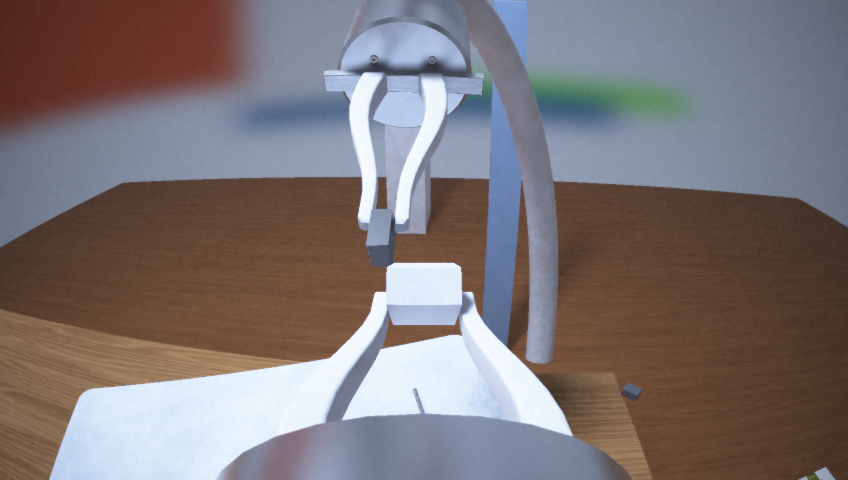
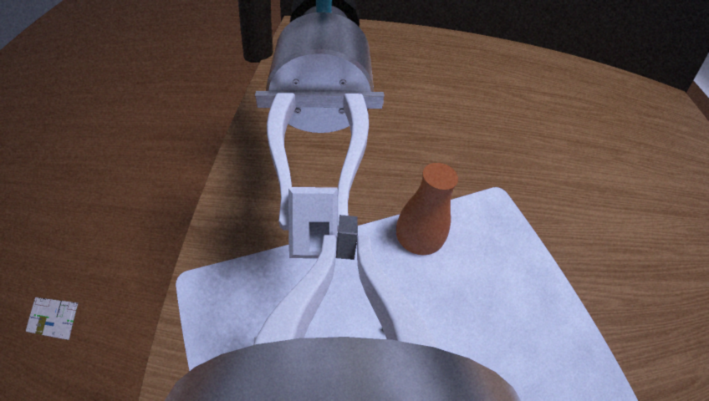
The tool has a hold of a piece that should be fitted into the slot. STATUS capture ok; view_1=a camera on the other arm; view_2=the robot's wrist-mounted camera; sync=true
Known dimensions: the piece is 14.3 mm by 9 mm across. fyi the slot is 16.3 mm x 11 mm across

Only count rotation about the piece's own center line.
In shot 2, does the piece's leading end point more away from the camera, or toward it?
away
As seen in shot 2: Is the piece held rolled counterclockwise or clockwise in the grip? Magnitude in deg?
5.1 deg clockwise
